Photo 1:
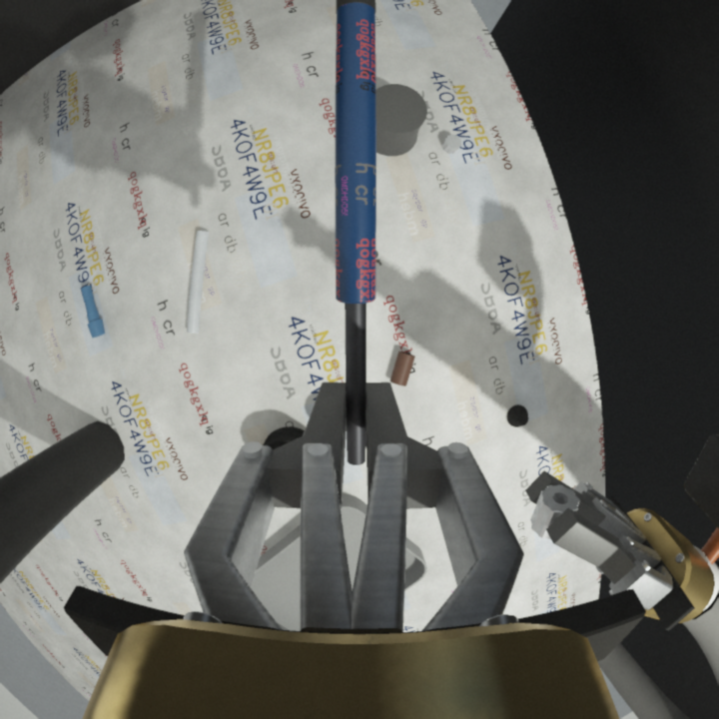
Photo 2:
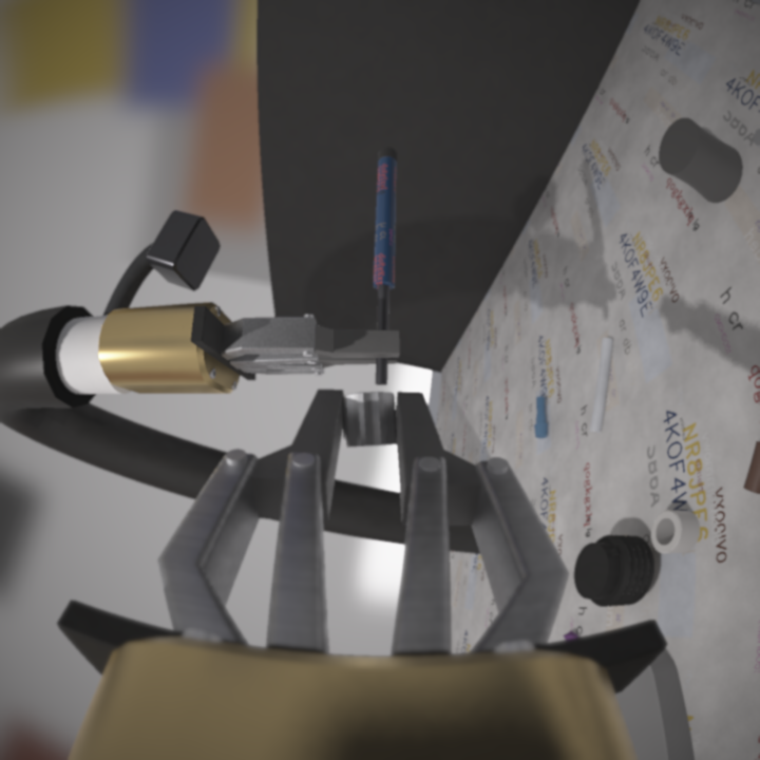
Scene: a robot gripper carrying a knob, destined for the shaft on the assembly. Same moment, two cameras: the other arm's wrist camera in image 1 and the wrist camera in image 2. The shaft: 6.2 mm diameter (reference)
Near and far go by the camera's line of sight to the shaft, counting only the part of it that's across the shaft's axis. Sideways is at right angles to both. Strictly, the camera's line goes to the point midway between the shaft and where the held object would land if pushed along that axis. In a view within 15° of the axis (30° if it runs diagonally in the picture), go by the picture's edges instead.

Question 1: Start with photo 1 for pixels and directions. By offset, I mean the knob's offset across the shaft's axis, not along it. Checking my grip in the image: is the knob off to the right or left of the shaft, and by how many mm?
Right, 74.7 mm

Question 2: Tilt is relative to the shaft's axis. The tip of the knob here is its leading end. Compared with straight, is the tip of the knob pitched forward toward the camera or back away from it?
The tip is pitched forward toward the camera.

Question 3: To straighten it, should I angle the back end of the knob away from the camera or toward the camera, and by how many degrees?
Toward the camera, 5 degrees
